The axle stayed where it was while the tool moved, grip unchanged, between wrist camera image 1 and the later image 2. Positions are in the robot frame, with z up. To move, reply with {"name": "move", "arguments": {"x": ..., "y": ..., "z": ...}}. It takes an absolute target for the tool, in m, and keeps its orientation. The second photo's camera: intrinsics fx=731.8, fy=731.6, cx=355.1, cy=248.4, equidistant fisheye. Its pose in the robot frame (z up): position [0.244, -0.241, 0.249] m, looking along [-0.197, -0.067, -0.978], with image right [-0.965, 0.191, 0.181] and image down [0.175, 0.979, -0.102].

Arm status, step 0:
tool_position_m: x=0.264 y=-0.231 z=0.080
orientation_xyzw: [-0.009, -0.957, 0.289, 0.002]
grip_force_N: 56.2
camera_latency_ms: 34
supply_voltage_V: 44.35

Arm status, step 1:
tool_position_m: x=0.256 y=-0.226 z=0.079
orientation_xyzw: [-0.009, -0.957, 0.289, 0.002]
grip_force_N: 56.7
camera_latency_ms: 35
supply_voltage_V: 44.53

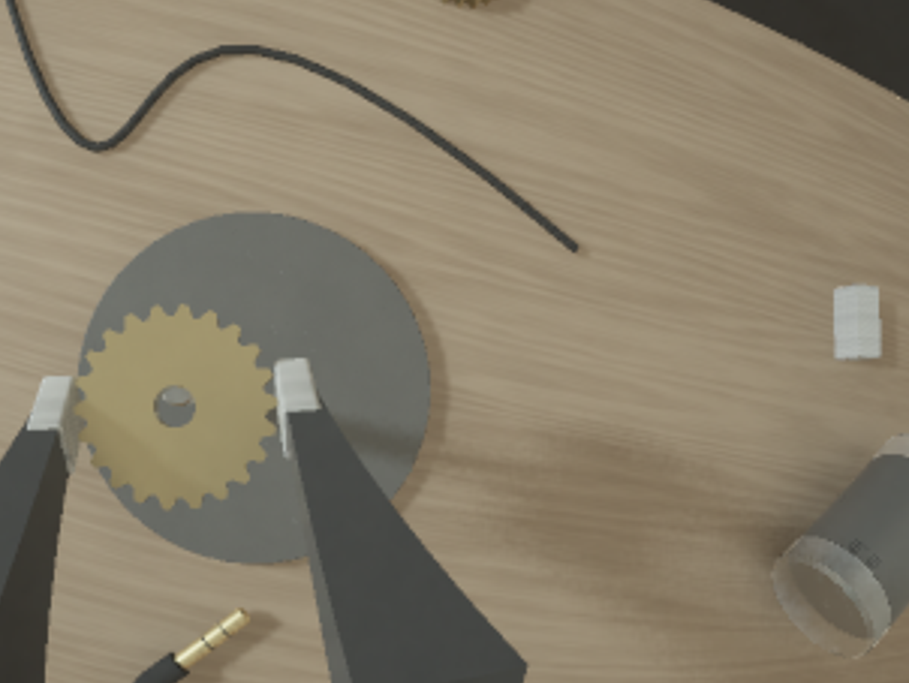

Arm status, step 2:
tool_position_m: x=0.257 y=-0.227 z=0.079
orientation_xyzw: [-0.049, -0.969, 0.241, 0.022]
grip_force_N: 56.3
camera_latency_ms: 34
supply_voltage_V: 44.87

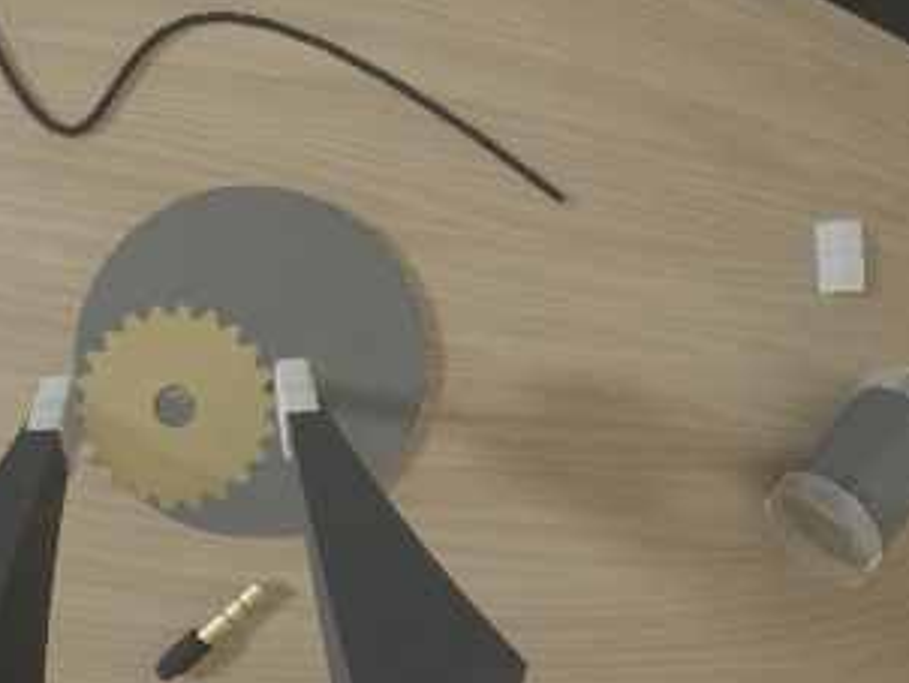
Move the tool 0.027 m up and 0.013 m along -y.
{"name": "move", "arguments": {"x": 0.257, "y": -0.240, "z": 0.106}}
